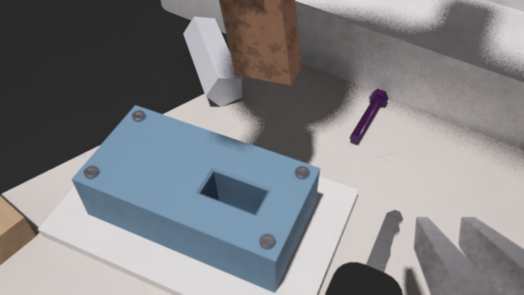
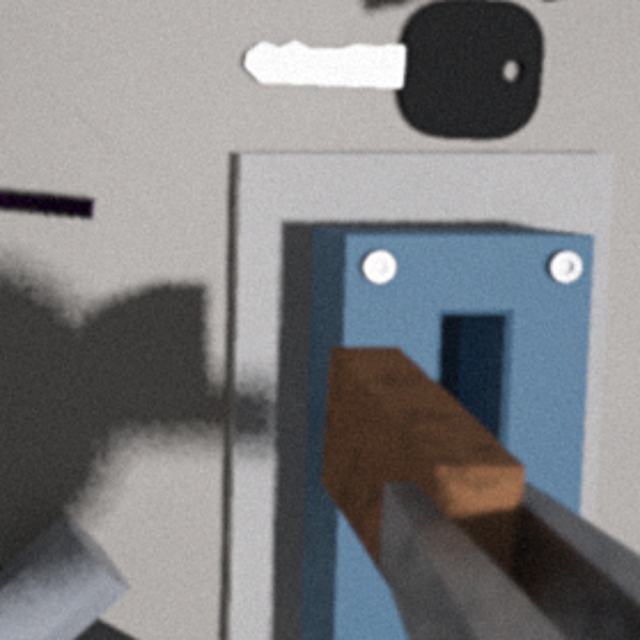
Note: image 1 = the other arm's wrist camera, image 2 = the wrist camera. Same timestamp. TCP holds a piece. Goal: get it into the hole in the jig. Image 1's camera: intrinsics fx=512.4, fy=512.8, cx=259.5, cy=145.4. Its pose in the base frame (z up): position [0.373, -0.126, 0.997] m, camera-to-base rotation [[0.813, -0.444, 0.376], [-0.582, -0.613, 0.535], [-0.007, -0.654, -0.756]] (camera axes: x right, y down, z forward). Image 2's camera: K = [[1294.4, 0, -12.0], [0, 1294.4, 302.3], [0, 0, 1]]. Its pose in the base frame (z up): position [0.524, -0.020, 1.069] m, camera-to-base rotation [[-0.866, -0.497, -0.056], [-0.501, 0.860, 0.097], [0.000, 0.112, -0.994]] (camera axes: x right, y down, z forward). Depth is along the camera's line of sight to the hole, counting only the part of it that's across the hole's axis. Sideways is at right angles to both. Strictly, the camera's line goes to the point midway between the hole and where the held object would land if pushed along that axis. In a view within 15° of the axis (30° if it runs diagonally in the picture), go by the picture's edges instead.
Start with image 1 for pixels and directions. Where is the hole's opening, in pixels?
(233, 190)
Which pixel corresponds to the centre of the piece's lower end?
(268, 73)
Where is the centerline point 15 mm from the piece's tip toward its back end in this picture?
(263, 38)
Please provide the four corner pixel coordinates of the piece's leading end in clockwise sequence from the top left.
(249, 63), (297, 71), (289, 85), (240, 76)
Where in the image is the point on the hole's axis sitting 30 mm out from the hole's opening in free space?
(229, 136)
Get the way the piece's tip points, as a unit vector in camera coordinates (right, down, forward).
[0.14, 0.69, 0.71]
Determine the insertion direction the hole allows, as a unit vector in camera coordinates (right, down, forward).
[0.01, 0.65, 0.76]
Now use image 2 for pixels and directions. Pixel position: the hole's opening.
(472, 379)
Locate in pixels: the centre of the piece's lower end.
(357, 412)
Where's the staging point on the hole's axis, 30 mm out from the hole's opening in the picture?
(544, 412)
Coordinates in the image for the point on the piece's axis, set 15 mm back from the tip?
(386, 448)
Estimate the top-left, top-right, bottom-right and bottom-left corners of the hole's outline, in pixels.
(443, 315), (507, 315), (502, 443), (438, 443)
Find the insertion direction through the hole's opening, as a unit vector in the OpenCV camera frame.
[0.00, -0.11, 0.99]
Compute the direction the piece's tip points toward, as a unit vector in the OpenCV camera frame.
[0.00, -0.26, 0.97]
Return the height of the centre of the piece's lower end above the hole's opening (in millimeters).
33.4
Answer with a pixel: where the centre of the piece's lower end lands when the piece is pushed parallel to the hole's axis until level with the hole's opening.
(304, 375)
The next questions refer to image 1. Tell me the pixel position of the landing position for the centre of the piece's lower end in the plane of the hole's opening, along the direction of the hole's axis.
(268, 136)
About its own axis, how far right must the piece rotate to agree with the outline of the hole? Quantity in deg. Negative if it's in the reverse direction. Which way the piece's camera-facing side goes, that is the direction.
0
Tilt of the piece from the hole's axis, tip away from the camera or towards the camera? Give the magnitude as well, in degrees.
4° towards
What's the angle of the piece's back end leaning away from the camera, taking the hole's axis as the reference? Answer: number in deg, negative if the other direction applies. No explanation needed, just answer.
4
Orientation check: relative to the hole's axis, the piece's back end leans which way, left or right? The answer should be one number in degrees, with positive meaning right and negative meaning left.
-7
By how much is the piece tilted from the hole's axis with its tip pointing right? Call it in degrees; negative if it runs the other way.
7
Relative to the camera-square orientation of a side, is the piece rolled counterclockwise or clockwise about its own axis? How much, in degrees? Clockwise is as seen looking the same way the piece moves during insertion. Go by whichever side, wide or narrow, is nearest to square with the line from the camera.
30° clockwise
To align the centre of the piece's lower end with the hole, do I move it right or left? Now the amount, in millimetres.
14.0 mm left
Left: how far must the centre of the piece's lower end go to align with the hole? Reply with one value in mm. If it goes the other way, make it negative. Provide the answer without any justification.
14.0
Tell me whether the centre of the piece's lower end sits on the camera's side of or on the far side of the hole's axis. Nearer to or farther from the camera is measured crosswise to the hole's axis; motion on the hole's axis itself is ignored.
Far side
